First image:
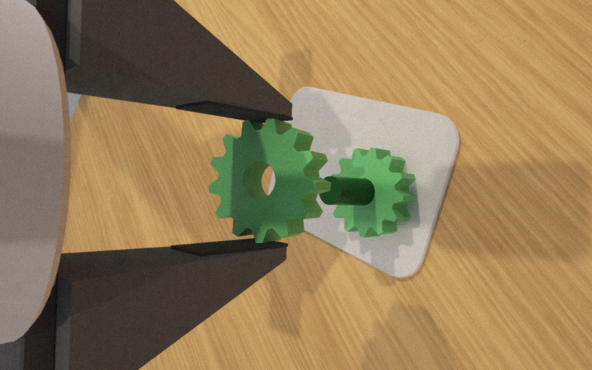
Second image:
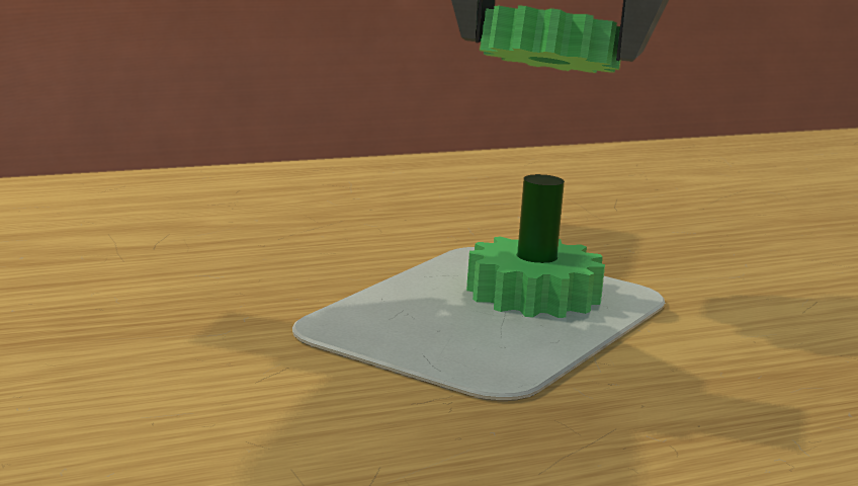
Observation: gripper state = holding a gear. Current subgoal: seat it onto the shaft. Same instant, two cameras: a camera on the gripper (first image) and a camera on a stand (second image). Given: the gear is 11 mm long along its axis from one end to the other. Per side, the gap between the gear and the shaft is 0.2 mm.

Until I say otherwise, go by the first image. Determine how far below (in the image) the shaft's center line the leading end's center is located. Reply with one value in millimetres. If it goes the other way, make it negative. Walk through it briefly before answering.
Leading end at (276,181), shaft at (329,190)
Gap along the axis ≈ 32.2 mm
Pushed straight on, it lands at (338,184)
Its miss has a component of 6.1 px toward the top of the picture
Scale that way ≈ 2.62 px/mm
Offset = 6.1 / 2.62 = 2.3 mm
Final answer: -2.3
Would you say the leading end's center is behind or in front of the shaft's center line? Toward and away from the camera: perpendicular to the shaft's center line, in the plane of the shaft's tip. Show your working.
The first image: leading end at (276,181), shaft at (329,190)
The second image: leading end at (549,60), shaft at (544,179)
Let g be the gap along the axis, d the offset away from the first image's camera, and s the offset downward in the first image
s ≈ -2.3 mm
In the first image it looks 17.3 mm out along the axis: 0.64 g + 0.77 d + 0.01 s = 17.3
In the second image it looks 32.2 mm out along the axis: 0.97 g - 0.25 d - 0.05 s = 32.2
Solving: g = 32.0 mm, d = -4.1 mm
Final answer: in front
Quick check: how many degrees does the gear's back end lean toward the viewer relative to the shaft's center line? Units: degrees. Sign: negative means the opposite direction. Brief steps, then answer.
If it were straight, the gear would be seen about 46° from end-on
It's seen about 29° from end-on
Its back end leans 46 - 29 = 17° toward the viewer, so its leading end points away from the viewer
Final answer: 17
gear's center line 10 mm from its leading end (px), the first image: (260,180)
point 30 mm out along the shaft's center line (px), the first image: (272,188)
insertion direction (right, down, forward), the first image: [0.69, 0.04, 0.72]
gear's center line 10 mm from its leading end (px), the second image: (554,23)
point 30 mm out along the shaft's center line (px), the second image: (553,72)
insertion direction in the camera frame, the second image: [-0.06, 0.95, 0.31]
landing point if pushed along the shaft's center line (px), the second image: (538,175)
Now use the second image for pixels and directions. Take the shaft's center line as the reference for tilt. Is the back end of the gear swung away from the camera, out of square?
Yes
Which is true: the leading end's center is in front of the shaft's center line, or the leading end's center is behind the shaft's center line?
behind
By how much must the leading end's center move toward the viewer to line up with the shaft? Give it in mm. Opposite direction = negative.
4.4
